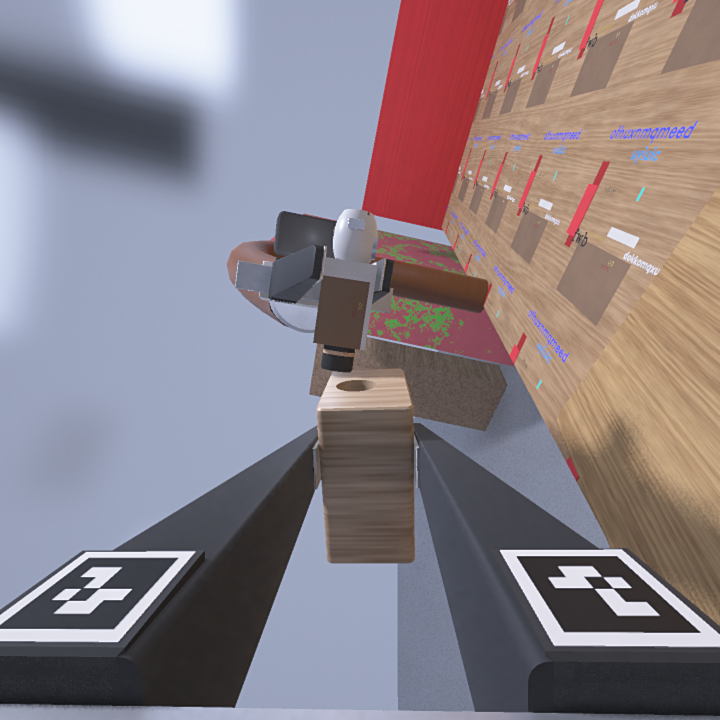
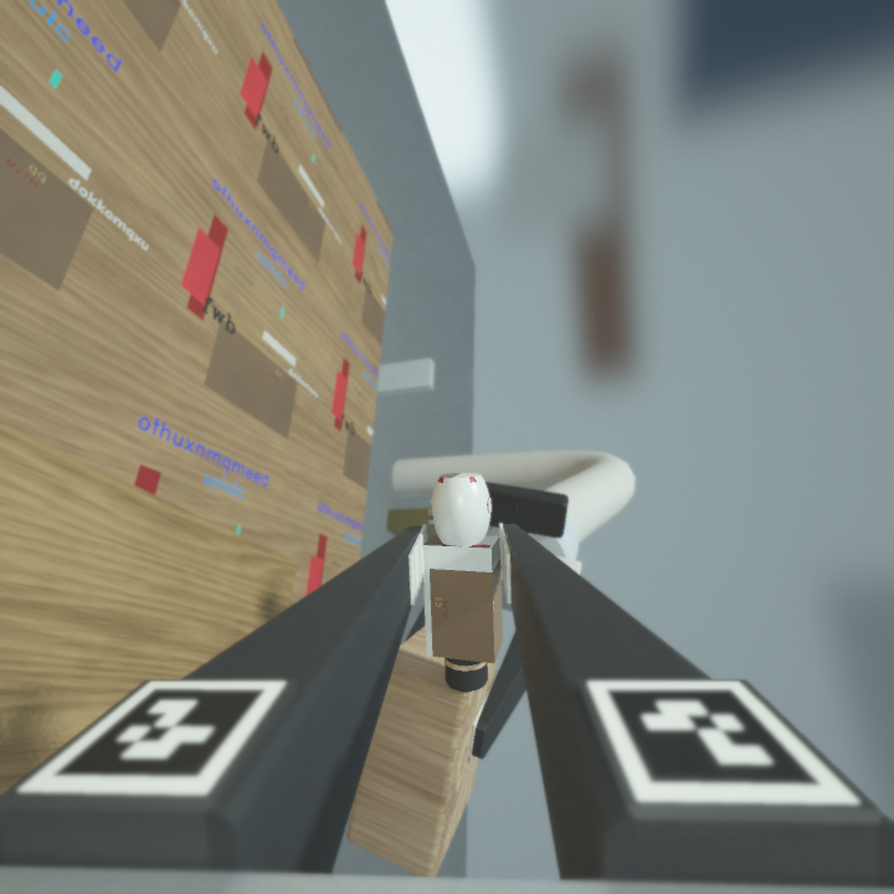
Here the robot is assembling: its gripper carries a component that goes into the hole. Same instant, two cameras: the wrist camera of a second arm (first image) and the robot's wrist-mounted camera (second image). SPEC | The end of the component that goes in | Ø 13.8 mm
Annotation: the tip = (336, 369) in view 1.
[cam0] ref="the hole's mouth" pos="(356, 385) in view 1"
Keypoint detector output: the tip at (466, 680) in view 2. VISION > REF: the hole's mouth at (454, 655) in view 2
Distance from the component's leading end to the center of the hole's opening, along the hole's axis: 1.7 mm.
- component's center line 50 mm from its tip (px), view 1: (353, 254)
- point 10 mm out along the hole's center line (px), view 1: (355, 360)
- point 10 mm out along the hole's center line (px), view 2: (459, 628)
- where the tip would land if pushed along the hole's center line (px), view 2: (465, 685)
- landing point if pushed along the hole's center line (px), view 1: (336, 373)
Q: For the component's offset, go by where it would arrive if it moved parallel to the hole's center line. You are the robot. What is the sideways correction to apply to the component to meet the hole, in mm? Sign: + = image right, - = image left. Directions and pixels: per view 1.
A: +8 mm
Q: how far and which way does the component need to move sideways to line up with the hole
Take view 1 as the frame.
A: 8 mm right
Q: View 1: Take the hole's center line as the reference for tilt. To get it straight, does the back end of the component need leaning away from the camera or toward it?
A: Toward the camera
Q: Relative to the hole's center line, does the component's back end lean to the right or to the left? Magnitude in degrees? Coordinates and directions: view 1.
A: right, 11°
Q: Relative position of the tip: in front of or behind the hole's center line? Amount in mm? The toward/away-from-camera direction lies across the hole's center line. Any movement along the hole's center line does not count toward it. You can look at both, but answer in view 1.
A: behind, 20 mm
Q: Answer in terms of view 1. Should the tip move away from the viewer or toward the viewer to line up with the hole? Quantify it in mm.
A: toward, 20 mm
